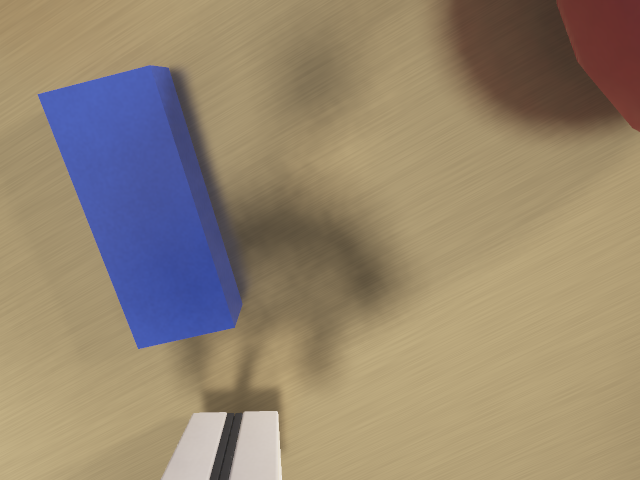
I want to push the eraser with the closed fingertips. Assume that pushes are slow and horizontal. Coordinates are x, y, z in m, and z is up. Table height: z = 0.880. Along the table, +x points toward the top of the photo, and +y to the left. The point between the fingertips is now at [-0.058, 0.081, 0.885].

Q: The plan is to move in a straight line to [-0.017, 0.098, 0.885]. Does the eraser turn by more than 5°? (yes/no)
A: yes
